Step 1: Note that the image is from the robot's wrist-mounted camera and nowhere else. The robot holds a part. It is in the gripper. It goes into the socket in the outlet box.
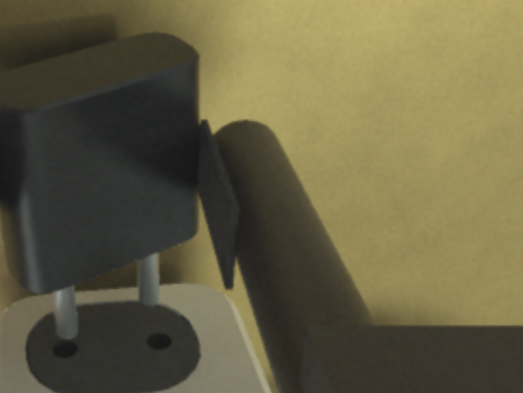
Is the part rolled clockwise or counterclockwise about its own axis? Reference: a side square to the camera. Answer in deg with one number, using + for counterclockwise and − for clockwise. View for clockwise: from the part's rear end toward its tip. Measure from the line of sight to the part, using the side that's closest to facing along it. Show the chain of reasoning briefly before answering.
Across its tip, its midline runs from (58, 337) to (157, 296)
Square to the camera, that would run from (52, 320) to (165, 313)
So it's rolled about 26° counterclockwise
Final answer: 26
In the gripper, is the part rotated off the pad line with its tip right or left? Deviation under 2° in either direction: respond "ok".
right
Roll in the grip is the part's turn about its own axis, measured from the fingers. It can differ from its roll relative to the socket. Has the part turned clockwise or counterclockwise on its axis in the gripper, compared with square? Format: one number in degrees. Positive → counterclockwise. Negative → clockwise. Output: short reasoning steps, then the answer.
Across its tip, its midline runs from (58, 337) to (157, 296)
Square in the fingers, that would run from (52, 319) to (165, 313)
So it's rolled about 27° counterclockwise
Final answer: 27
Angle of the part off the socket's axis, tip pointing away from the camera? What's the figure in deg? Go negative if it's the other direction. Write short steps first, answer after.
If it were straight, the part would be seen about 51° from end-on
It's seen about 47° from end-on
Its rear end leans 51 - 47 = 4° towards the camera, so its tip points away from the camera
Final answer: 4
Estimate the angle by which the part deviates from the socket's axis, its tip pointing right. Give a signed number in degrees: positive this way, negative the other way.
2
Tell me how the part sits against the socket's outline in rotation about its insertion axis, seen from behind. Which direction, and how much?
Counterclockwise, 21 degrees
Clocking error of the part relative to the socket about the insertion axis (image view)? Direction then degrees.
CCW 21 deg
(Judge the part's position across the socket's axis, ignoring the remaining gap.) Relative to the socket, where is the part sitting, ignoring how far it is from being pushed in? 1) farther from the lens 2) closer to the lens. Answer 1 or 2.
1
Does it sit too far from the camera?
Yes.
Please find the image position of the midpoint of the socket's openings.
(112, 345)
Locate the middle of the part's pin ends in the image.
(109, 316)
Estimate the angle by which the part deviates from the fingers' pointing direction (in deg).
83°
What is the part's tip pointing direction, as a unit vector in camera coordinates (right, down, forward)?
[0.07, 0.87, 0.49]
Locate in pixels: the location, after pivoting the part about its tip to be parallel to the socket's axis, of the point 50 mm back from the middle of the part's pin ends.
(104, 94)
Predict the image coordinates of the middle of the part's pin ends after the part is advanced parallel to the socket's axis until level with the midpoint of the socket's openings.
(109, 328)
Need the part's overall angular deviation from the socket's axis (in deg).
4°
